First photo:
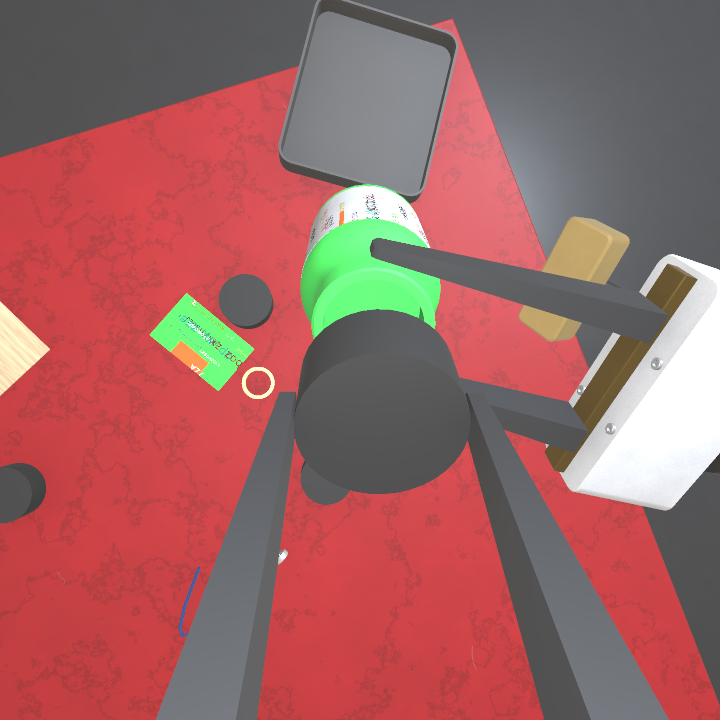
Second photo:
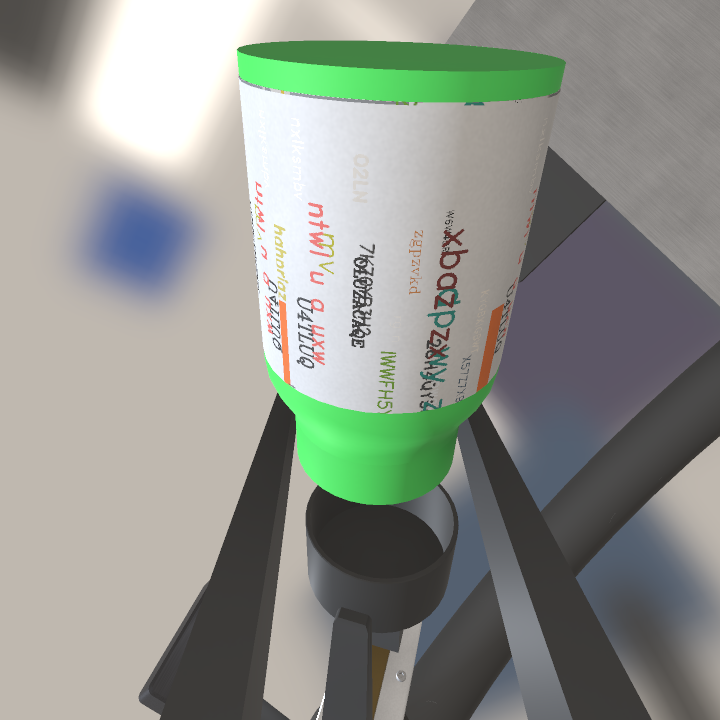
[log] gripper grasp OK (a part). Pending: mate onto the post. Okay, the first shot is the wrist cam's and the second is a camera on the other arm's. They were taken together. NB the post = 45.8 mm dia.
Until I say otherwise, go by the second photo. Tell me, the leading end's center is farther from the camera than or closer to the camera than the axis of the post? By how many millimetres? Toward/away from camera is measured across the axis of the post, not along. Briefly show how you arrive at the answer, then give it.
The second photo: leading end at x=381, y=513, post at x=375, y=445
The first photo: leading end at x=377, y=378, post at x=373, y=327
Let g be the gap along the axis, d the offset away from the second photo's camera, and s the offset to the right in the second photo
s ≈ 3.6 mm
In the second photo it looks 21.7 mm out along the axis: 0.72 g - 0.69 d + 0.01 s = 21.7
In the first photo it looks -0.1 mm across the axis (right is positive): -0.95 d - 0.3 s = -0.1
Solving: g = 29.1 mm, d = -1.0 mm
Answer: 1.0 mm closer
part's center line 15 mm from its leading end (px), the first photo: x=380, y=405
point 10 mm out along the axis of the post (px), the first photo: x=374, y=340
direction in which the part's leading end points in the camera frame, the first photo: [-0.02, -0.51, 0.86]
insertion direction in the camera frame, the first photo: [-0.02, -0.51, 0.86]
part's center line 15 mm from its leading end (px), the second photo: x=379, y=542
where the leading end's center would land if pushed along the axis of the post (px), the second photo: x=387, y=449
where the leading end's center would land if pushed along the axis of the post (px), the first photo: x=374, y=336
